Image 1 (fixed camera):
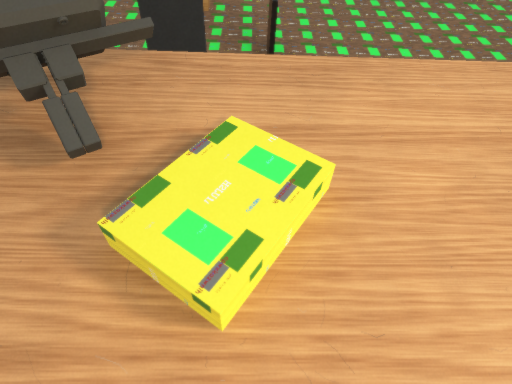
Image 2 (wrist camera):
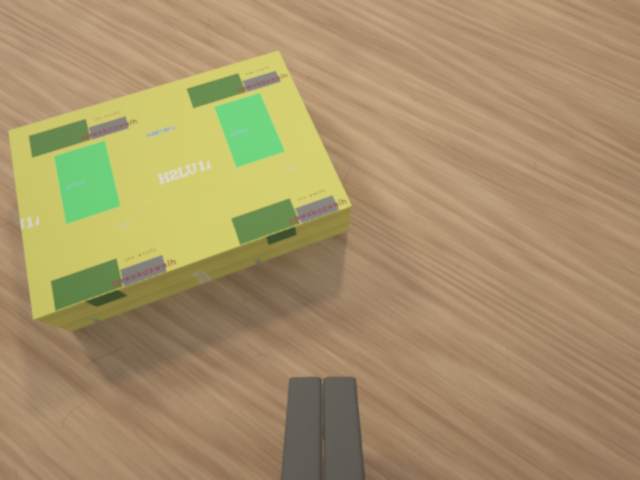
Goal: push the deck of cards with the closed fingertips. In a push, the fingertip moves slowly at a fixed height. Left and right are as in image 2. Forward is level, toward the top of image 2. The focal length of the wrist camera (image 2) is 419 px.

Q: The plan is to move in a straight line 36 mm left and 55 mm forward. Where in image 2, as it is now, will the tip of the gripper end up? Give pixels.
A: (209, 216)

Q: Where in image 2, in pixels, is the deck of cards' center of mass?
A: (182, 181)

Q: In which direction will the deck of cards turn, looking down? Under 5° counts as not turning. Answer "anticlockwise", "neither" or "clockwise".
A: neither
